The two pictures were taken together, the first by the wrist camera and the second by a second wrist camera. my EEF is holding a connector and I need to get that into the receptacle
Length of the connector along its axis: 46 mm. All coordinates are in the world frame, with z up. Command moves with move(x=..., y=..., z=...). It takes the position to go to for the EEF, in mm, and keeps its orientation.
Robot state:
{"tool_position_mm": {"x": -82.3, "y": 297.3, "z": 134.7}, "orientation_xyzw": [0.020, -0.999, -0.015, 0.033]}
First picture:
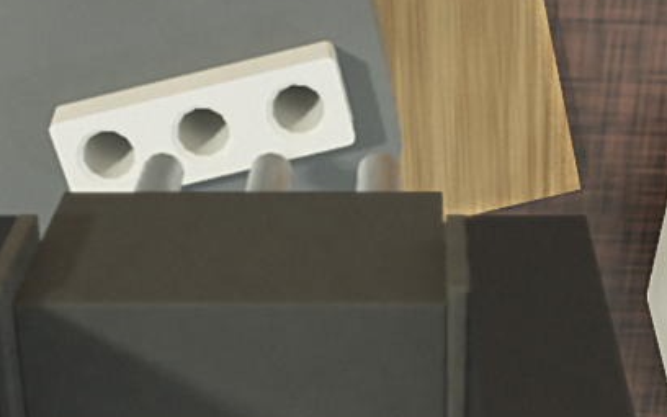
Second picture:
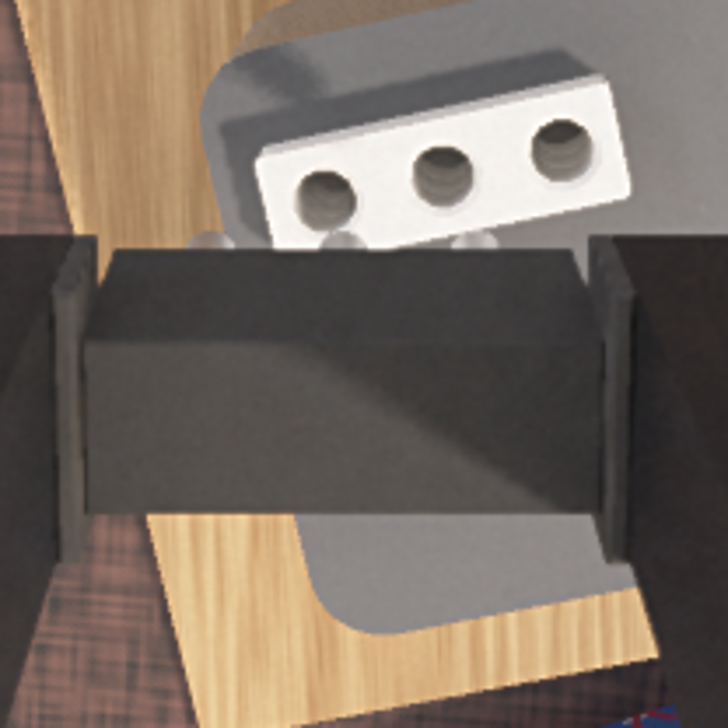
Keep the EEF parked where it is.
move(x=-82.3, y=297.3, z=134.7)
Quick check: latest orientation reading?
[0.020, -0.999, -0.015, 0.033]
